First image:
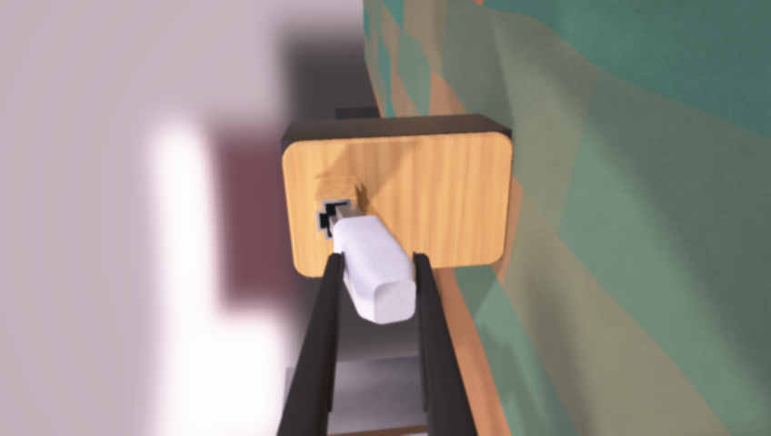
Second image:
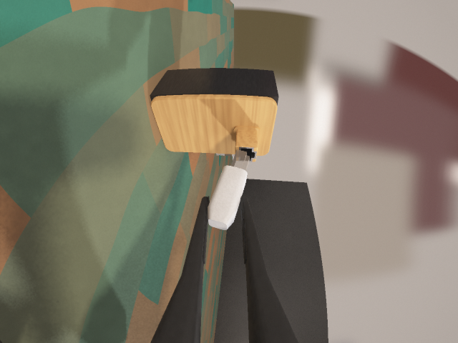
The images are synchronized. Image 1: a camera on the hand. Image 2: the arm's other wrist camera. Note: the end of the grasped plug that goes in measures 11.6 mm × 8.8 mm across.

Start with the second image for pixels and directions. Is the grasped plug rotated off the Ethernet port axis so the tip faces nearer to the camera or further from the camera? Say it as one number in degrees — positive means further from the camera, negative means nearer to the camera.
1
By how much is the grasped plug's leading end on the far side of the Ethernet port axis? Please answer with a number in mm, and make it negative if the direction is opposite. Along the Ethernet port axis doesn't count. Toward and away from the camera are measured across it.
0.0
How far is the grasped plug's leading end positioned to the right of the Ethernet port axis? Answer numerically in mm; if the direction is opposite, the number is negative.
-2.9
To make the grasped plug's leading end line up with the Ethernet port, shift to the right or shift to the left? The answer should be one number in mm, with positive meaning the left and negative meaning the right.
-2.9
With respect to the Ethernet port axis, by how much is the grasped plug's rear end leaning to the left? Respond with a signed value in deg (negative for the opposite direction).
12
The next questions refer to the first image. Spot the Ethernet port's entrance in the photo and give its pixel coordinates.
(337, 219)
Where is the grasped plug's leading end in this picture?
(346, 221)
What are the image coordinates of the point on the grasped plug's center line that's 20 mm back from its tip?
(362, 247)
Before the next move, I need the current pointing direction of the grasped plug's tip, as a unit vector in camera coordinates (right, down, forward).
[-0.30, -0.36, 0.88]
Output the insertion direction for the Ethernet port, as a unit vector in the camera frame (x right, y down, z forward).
[-0.10, -0.37, 0.92]
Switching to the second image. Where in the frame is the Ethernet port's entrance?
(245, 154)
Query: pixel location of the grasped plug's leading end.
(241, 156)
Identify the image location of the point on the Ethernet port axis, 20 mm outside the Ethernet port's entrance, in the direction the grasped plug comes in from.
(244, 180)
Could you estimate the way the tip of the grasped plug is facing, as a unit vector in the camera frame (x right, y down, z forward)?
[0.29, -0.79, 0.54]
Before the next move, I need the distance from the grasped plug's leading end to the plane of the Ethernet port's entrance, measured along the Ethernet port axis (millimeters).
1.7
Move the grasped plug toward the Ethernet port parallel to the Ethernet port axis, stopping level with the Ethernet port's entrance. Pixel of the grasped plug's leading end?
(241, 154)
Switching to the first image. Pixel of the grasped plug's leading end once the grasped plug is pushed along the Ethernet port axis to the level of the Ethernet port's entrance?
(346, 219)
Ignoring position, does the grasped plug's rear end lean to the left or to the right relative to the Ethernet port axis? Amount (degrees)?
12 degrees right
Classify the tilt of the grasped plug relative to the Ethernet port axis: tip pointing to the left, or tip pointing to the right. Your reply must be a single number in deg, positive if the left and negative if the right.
12
